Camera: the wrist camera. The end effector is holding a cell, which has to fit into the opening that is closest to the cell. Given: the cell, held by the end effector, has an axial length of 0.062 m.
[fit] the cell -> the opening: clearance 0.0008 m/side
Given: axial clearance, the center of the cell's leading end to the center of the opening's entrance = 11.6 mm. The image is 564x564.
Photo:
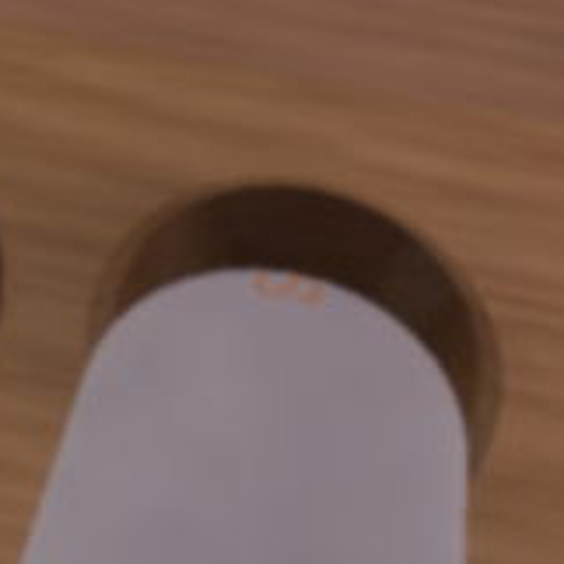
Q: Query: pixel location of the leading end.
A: (269, 435)
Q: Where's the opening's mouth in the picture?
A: (289, 366)
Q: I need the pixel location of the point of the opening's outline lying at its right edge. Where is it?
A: (475, 419)
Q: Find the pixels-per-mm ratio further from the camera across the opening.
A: 9.4
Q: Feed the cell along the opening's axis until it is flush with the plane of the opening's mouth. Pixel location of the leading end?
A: (288, 353)
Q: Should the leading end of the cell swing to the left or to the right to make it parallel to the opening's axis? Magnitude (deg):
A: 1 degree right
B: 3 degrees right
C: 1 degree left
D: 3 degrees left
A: B
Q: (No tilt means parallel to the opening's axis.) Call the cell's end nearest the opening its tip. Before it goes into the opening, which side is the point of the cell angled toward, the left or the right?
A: It's angled toward the left.
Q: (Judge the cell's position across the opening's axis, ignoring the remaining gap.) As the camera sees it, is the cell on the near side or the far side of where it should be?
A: the near side
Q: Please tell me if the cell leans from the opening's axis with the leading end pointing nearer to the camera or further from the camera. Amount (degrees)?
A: 2 degrees nearer
